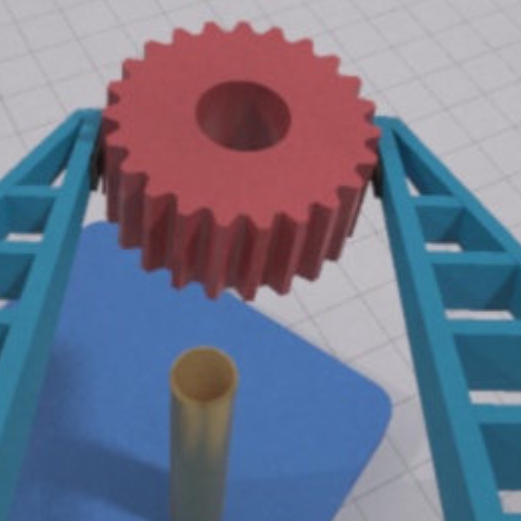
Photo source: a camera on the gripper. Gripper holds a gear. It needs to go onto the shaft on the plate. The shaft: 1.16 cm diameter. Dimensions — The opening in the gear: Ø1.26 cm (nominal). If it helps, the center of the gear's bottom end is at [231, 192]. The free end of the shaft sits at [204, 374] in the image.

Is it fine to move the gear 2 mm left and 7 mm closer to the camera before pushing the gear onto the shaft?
No. Swing the gear's back end 3° left, pivoting on its lower end. Then make that move, and guide it straight on.
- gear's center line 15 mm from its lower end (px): [242, 121]
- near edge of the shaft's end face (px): [202, 401]
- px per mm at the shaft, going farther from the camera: 5.4
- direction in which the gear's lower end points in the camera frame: [-0.12, 0.66, 0.74]
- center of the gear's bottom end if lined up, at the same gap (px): [212, 231]
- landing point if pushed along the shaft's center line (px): [220, 338]
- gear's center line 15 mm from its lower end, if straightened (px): [237, 121]
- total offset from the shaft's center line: 7 mm
